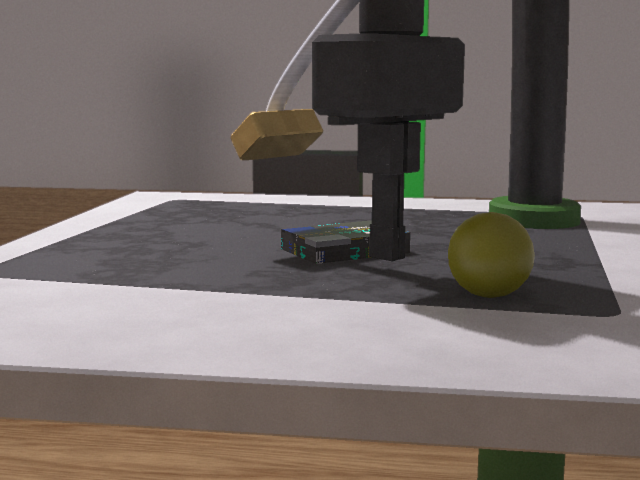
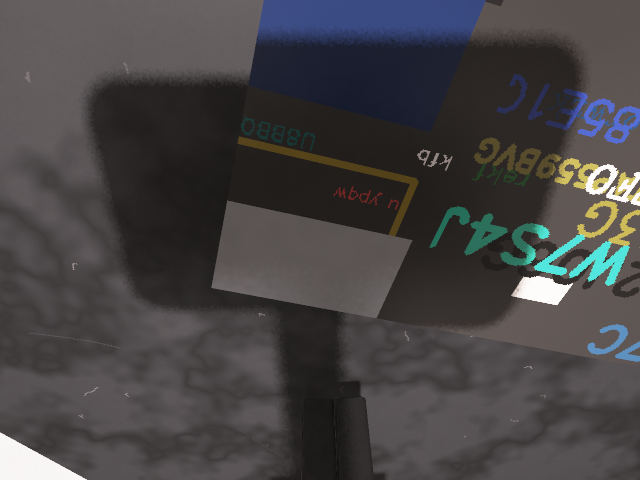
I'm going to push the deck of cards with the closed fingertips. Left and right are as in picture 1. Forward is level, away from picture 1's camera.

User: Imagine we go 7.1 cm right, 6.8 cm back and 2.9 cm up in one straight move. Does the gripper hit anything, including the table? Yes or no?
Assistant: Yes
